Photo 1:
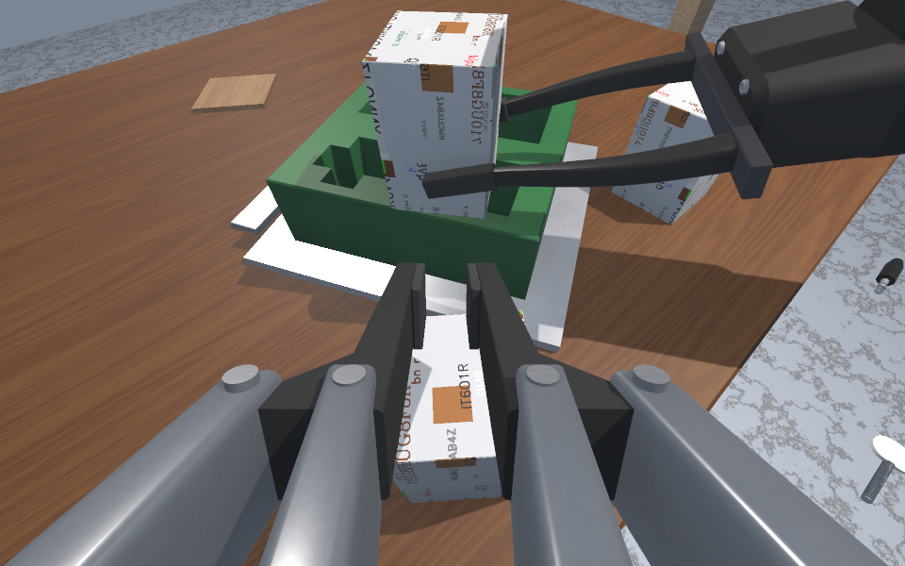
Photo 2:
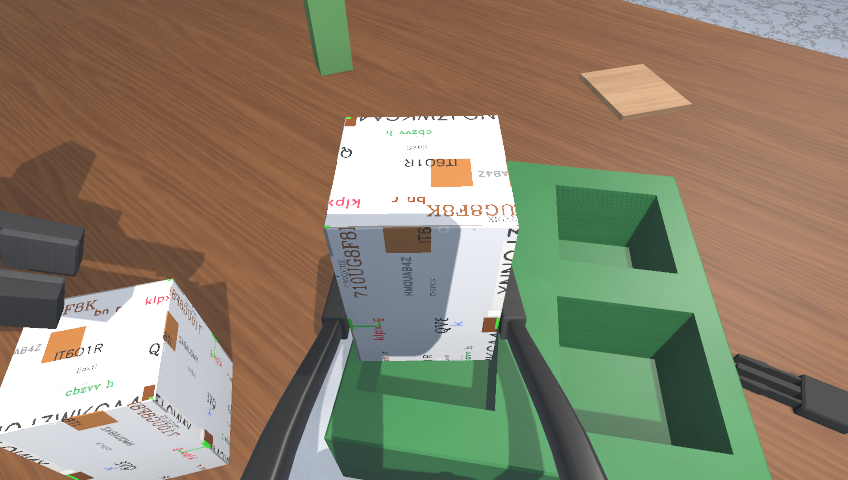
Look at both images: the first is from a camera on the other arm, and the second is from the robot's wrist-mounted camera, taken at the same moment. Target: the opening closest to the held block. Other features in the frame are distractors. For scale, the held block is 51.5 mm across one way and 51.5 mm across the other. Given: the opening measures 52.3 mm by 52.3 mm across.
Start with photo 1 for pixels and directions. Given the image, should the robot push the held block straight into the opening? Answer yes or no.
No. Twist the held block 9° clockwise, as seen from its top. Move the held block 1.5 cm right and 0.1 cm away from the camera. Then guide it straight in.
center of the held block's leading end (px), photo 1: (446, 183)
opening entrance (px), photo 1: (472, 183)
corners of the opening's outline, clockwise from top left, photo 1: (445, 150), (527, 165), (506, 223), (413, 203)
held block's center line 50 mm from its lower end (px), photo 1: (442, 97)
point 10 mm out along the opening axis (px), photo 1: (473, 169)
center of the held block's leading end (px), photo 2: (424, 305)
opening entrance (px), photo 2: (433, 337)
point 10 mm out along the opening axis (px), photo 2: (434, 325)
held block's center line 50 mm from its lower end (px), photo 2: (422, 224)
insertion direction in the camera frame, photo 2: [0.00, 0.66, 0.75]
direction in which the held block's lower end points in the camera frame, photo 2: [0.02, 0.66, 0.75]
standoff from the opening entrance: 0.2 cm
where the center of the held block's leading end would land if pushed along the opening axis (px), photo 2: (424, 307)
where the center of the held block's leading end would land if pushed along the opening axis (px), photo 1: (446, 185)
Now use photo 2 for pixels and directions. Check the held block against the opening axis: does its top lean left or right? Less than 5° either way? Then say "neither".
neither
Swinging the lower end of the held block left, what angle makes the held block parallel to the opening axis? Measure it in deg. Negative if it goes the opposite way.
1
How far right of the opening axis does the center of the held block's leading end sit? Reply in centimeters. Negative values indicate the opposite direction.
-0.4
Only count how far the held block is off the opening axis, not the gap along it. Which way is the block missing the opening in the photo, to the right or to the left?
It's missing it to the left.
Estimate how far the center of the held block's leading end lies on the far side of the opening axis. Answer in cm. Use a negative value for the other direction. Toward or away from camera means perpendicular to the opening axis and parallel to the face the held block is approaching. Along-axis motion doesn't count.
1.5
